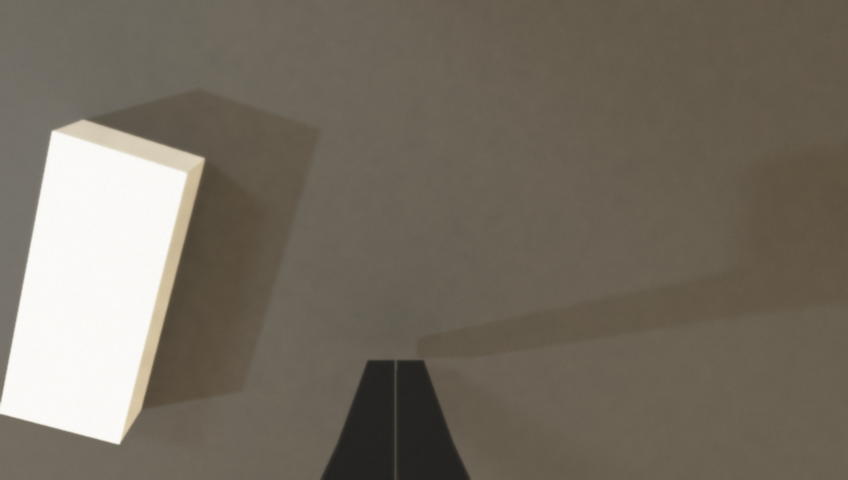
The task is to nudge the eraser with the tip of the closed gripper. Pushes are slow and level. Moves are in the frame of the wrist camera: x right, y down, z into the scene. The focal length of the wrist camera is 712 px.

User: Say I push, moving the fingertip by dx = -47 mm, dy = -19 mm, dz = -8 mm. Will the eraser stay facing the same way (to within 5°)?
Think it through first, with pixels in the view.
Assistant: The push goes from (395, 368) to (127, 268).
In the view, it goes mostly left.
The center of mass is at (101, 286).
The push's line passes above the center of mass.
Pushing left, above the center of mass, turns it counterclockwise.
Answer: No.
